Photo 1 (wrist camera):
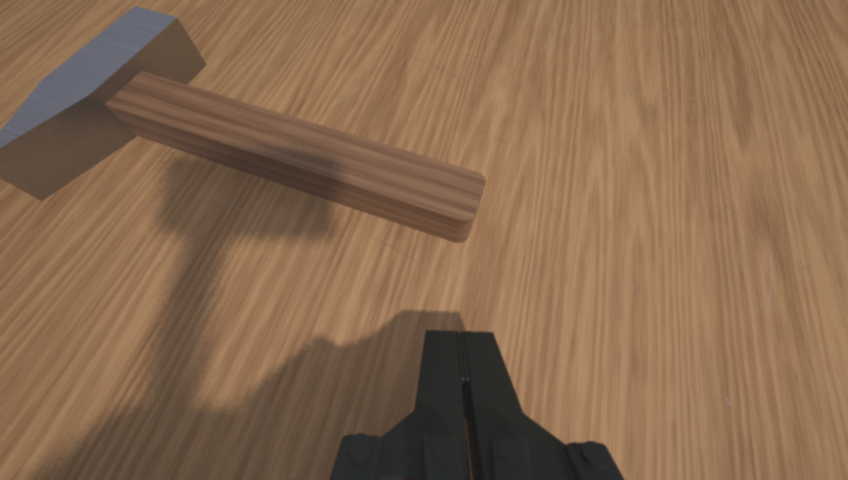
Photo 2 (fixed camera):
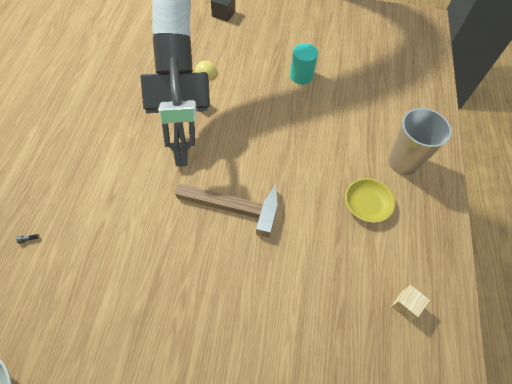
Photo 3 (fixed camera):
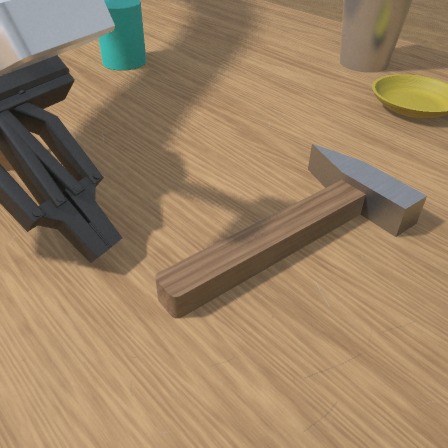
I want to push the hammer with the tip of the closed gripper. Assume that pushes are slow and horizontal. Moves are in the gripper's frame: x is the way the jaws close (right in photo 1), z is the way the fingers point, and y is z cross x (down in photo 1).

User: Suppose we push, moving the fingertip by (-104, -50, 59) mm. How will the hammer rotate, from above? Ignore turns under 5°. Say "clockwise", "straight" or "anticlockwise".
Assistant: anticlockwise
